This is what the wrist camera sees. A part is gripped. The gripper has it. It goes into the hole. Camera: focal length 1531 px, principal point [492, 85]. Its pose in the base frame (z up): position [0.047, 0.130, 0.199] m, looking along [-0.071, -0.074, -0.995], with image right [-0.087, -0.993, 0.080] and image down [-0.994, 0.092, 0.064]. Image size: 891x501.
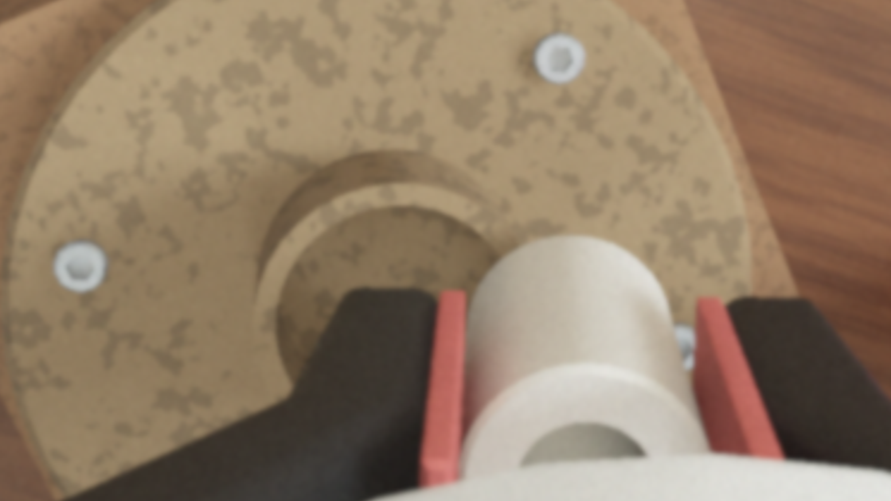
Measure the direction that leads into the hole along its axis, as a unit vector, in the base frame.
[0.11, 0.03, -0.99]
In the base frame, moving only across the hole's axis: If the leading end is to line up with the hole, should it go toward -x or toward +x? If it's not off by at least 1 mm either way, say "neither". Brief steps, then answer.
Move to the right ≈ -13.9 mm, along [0.26, -0.97, -0.01]
Move away from the viewer ≈ -5.3 mm, along [-0.96, -0.25, -0.11]
x: -13.9 × 0.26 + -5.3 × -0.96 = 1.5 mm
Answer: +x
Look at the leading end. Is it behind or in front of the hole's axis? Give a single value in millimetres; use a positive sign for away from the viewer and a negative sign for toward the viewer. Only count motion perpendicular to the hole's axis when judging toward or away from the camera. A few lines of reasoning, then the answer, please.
Leading end at [568, 332], hole at [398, 323]
Gap along the axis ≈ 3.2 mm
Pushed straight in, it lands at [562, 321]
Its miss has a component of 55.6 px away from the viewer
Scale that way ≈ 10.54 px/mm
Offset = 55.6 / 10.54 = 5.3 mm
Answer: 5.3
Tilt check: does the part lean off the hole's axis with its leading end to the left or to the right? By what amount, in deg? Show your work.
Leading end at [568, 332]
20 mm back along its center line: [579, 432]
If it were straight, that would be at [613, 417]
The difference has a component of 37.0 px to the left
At about 13.13 px/mm, that's 37.0 / 13.13 = 2.8 mm
Its rear end leans asin(2.8 / 20) = 8° that way, so its leading end points to the right
Answer: 8 degrees right
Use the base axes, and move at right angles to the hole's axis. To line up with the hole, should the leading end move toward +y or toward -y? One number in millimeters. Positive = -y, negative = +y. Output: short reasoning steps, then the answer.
Move to the right ≈ -13.9 mm, along [0.26, -0.97, -0.01]
Move away from the viewer ≈ -5.3 mm, along [-0.96, -0.25, -0.11]
y: -13.9 × -0.97 + -5.3 × -0.25 = 14.8 mm
Answer: -14.8
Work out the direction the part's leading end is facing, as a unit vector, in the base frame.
[0.15, -0.10, -0.98]
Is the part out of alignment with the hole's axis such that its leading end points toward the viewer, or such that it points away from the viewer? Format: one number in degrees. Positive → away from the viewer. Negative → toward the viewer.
-1
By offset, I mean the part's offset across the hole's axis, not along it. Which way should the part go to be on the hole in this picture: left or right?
left
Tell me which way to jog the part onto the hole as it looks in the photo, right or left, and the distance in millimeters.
Left, 13.9 millimeters
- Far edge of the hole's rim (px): [439, 431]
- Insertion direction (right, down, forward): [-0.12, -0.17, 0.98]
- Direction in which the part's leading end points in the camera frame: [0.01, -0.22, 0.98]
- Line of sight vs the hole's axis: 19 degrees
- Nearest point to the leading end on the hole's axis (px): [400, 335]
